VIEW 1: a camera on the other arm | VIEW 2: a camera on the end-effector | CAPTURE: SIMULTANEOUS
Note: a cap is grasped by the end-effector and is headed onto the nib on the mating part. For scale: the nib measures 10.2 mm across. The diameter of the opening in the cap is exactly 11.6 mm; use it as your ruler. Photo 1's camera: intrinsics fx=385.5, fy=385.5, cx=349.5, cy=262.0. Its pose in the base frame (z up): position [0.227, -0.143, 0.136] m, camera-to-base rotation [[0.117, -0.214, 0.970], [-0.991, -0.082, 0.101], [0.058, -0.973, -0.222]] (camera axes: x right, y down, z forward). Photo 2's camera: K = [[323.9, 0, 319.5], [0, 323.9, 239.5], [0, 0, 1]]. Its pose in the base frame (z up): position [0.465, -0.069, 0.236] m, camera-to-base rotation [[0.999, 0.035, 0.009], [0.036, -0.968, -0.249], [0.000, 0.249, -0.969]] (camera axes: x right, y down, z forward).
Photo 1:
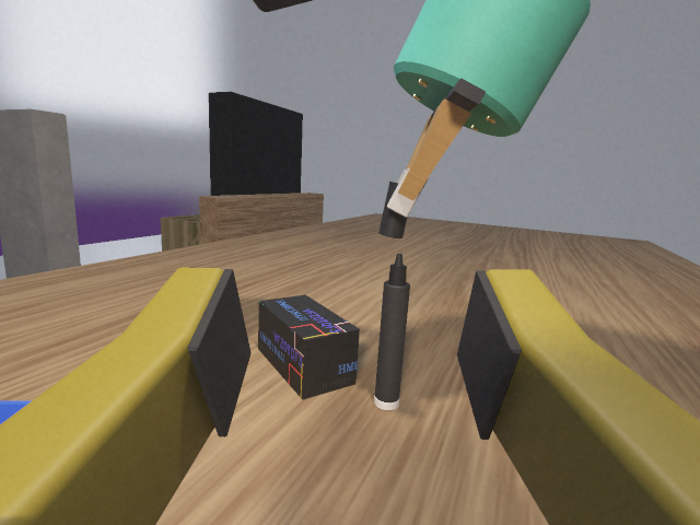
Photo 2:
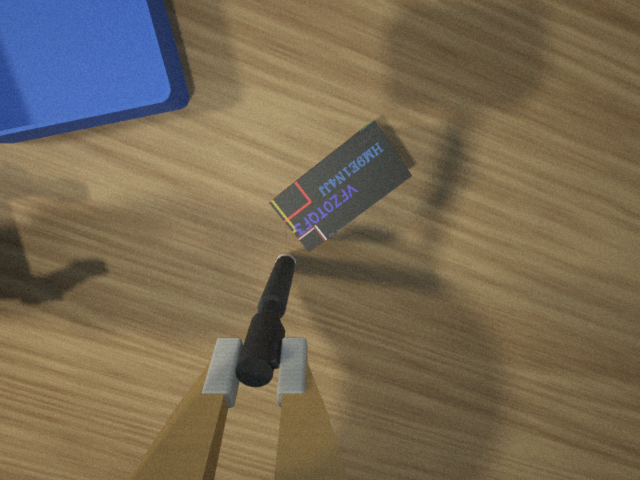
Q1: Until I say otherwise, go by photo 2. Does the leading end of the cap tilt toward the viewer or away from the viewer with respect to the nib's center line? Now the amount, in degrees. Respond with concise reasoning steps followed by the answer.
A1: If it were straight, the cap would be seen about 30° from end-on
It's seen about 38° from end-on
Its back end leans 38 - 30 = 8° away from the viewer, so its leading end points toward the viewer
Final answer: Toward, 8°
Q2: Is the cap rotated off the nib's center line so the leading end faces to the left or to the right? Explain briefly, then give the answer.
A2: Leading end at [266, 323]
20 mm back along its center line: [258, 355]
If it were straight, that would be at [257, 349]
The difference has a component of 2.4 px to the right
At about 2.57 px/mm, that's 2.4 / 2.57 = 0.9 mm
Its back end leans asin(0.9 / 20) = 3° that way, so its leading end points to the left
Final answer: Left
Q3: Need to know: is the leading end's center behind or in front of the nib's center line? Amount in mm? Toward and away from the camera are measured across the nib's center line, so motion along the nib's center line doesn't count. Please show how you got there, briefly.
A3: Photo 2: leading end at [266, 323], nib at [266, 324]
Photo 1: leading end at [390, 235], nib at [399, 254]
Let g be the gap along the axis, d the offset away from photo 2's camera, and s the offset to the right in photo 2
s ≈ -0.2 mm
In photo 2 it looks -0.3 mm out along the axis: 0.5 g + 0.86 d = -0.3
In photo 1 it looks 10.0 mm out along the axis: 0.98 g - 0.05 d + 0.19 s = 10.0
Solving: g = 9.9 mm, d = -6.1 mm
Final answer: In front, 6.1 mm
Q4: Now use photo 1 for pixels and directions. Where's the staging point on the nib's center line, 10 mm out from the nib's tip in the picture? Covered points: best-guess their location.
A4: [401, 236]
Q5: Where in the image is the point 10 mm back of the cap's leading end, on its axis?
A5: [394, 218]
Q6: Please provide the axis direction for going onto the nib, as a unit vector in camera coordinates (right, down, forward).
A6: [-0.06, 0.97, 0.22]
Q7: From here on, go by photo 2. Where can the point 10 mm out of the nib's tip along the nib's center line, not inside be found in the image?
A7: [262, 335]
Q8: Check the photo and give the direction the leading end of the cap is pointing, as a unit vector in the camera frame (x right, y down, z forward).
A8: [0.00, -0.38, 0.93]
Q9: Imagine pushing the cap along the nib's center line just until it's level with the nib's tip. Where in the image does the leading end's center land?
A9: [269, 313]
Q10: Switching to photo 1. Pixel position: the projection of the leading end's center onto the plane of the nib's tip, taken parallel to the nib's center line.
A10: [389, 252]
